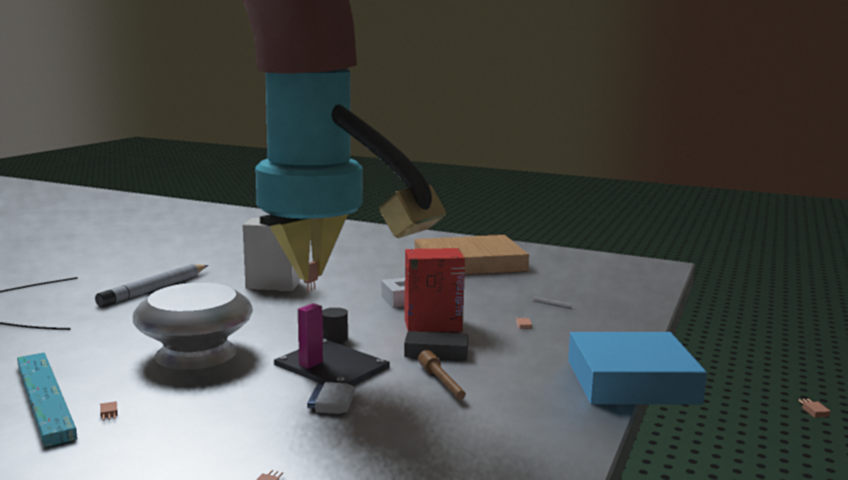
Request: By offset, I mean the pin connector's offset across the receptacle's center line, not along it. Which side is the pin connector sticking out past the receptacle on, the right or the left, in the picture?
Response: right

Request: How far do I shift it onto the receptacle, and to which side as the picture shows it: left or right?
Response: 1.6 mm to the left

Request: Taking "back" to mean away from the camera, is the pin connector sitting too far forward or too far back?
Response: too far back
